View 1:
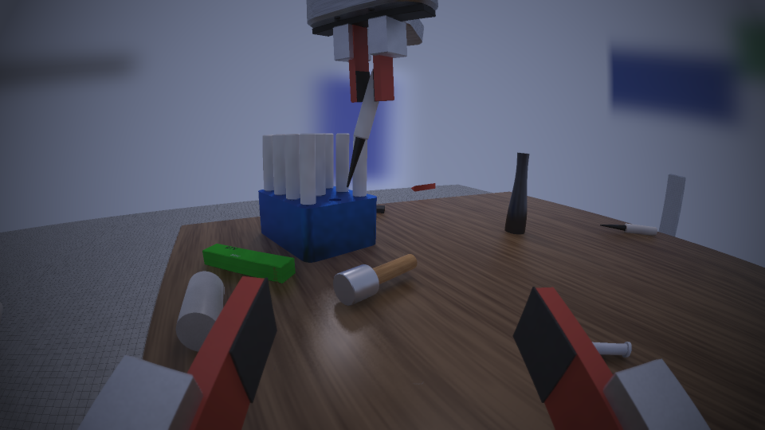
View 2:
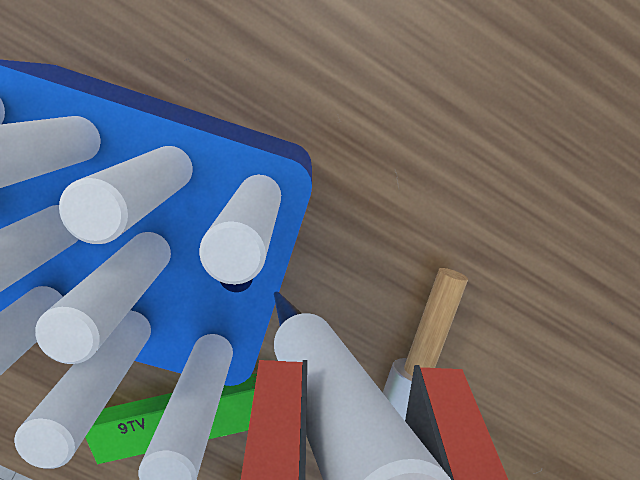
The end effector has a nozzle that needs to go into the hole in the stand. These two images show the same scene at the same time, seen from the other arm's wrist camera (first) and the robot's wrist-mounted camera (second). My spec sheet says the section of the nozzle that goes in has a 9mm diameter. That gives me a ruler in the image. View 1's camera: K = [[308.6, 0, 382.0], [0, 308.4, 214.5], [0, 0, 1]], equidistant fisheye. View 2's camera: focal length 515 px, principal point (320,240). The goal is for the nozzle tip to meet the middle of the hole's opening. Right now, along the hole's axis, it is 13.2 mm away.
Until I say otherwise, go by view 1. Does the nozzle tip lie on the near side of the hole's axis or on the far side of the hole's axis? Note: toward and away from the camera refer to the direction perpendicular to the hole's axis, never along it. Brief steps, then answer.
View 1: tip at (347,187), hole at (335,199)
View 2: tip at (276,294), hole at (235,276)
Let g be the gap along the axis, d the offset away from view 1's camera, and s the offset to the right in view 1
s ≈ 10.9 mm
In view 1 it looks 11.0 mm out along the axis: 0.98 g + 0.21 d = 11.0
In view 2 it looks 13.5 mm across the axis (right is positive): -0.86 d + 0.52 s = 13.5
Solving: g = 13.2 mm, d = -9.1 mm
Final answer: near side

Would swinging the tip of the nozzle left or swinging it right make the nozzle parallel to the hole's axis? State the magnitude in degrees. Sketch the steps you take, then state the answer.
Tip at (347,187)
50 mm back along its center line: (362,132)
If it were straight, that would be at (348,130)
The difference has a component of 14.3 px right
At about 1.16 px/mm, that's 14.3 / 1.16 = 12.3 mm
Its rear end leans asin(12.3 / 50) = 14° that way, so its tip points left
Final answer: 14° right
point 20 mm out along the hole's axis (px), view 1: (335,178)
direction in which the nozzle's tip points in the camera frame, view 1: [-0.27, 0.94, 0.22]
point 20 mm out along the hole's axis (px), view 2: (226,300)
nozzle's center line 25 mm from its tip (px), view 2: (289,317)
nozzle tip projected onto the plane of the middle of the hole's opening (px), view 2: (279,278)
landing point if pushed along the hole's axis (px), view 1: (347,201)
